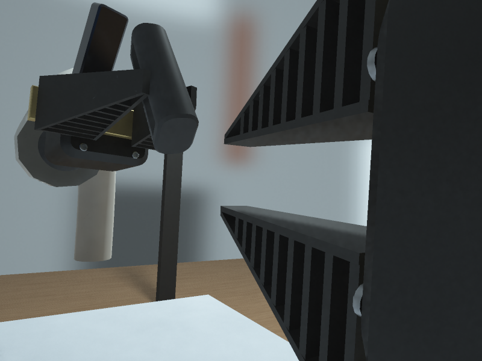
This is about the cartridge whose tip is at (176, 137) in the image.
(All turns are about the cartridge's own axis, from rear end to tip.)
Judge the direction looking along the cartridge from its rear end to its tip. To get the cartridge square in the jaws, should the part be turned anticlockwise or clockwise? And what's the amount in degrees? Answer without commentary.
Anticlockwise, 19°

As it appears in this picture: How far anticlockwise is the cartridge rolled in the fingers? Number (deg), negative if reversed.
19
